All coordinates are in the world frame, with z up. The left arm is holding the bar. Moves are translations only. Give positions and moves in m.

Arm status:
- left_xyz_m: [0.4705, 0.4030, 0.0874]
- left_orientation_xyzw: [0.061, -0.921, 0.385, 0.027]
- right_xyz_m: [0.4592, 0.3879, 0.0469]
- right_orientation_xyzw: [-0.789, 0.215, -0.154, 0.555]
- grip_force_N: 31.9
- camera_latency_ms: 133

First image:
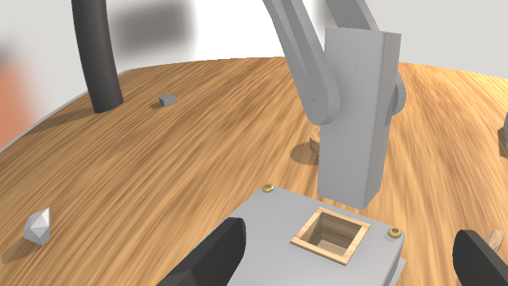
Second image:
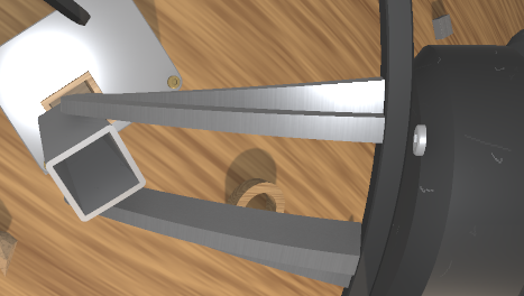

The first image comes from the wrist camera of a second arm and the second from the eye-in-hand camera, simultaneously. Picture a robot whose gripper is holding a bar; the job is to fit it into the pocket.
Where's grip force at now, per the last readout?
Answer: 31.9 N
